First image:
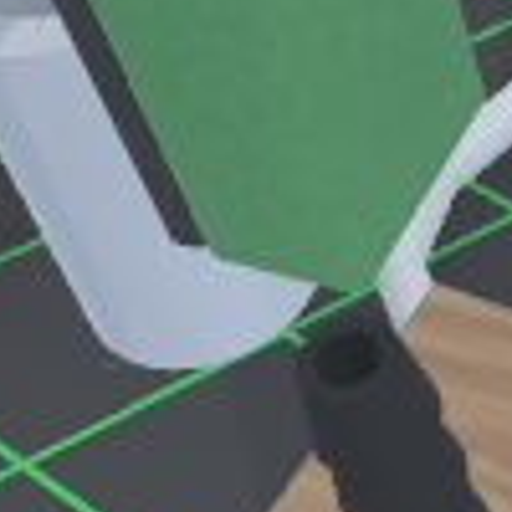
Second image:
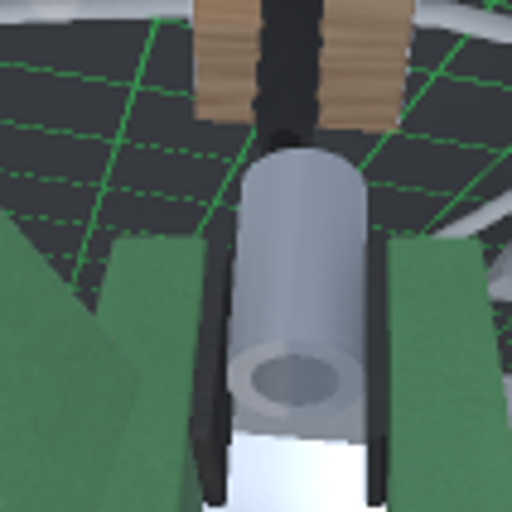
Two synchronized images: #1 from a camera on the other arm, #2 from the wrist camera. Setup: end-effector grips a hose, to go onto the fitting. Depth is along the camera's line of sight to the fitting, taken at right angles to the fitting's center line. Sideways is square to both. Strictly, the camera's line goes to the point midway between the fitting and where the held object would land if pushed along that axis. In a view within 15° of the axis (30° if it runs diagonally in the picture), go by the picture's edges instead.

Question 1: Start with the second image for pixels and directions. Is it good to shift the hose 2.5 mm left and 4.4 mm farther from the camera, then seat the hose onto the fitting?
Yes. It's already straight, so go ahead.
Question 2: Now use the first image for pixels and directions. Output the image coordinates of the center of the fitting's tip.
(347,358)
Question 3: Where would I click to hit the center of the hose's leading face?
(207,274)
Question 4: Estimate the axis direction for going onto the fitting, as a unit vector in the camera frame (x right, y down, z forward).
[0.18, 0.62, 0.77]
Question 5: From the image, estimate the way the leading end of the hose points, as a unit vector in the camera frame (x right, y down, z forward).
[0.18, 0.62, 0.77]
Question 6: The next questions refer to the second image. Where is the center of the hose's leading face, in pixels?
(304,191)
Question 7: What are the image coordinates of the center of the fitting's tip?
(284,142)
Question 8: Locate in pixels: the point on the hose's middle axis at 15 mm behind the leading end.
(299,299)
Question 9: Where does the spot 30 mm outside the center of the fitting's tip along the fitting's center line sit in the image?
(272,349)
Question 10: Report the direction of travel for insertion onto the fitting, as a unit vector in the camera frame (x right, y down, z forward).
[0.00, -0.81, 0.58]
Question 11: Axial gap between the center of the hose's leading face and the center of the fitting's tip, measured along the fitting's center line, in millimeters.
11.7 mm
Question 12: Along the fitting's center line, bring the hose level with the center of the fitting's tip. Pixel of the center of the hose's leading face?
(307,115)
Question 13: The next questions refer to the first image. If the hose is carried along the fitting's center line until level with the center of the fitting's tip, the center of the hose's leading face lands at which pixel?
(270,403)
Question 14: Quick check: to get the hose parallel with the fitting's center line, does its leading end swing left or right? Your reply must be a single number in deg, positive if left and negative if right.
0.0
